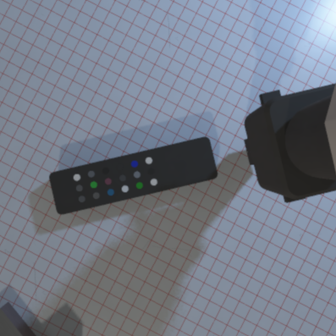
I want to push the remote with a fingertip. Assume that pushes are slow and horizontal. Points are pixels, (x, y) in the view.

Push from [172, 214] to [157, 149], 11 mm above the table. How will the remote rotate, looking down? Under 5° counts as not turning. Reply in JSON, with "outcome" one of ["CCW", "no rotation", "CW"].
{"outcome": "CCW"}
